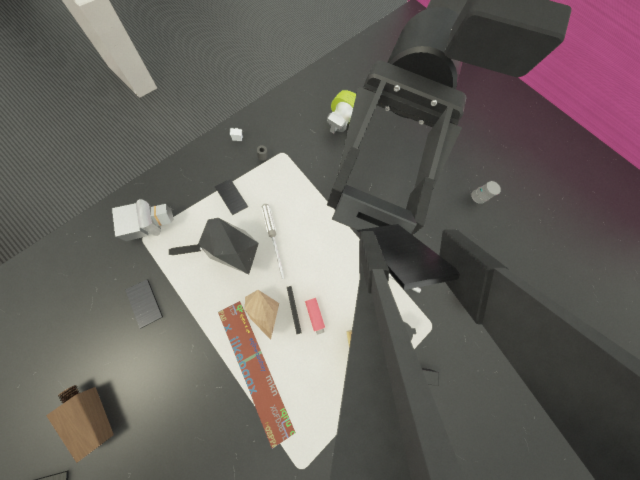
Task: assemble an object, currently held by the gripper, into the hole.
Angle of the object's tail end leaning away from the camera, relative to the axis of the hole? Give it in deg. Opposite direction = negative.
+7
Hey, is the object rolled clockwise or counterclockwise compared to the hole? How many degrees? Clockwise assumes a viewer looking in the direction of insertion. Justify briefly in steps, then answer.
Across its tip, its midline runs from (356, 232) to (397, 226)
Matched to the hole, that would run from (358, 223) to (395, 234)
So it's rolled about 23° counterclockwise
Answer: 23° counterclockwise
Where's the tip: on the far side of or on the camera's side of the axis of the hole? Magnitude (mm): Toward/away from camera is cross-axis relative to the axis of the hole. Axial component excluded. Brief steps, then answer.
Tip at (377, 229), hole at (377, 222)
Gap along the axis ≈ 6.2 mm
Pushed straight in, it lands at (377, 225)
Its miss has a component of 2.8 px away from the camera
Scale that way ≈ 1.47 px/mm
Offset = 2.8 / 1.47 = 1.9 mm
Answer: 1.9 mm to the far side
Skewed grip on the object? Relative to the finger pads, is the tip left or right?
left
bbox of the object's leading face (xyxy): [356, 223, 397, 234]
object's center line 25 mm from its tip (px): (398, 248)
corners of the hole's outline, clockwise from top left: (358, 211), (399, 228), (396, 233), (356, 216)
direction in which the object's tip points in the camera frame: [-0.22, -0.41, 0.88]
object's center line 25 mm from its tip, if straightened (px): (378, 246)
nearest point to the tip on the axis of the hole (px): (378, 226)
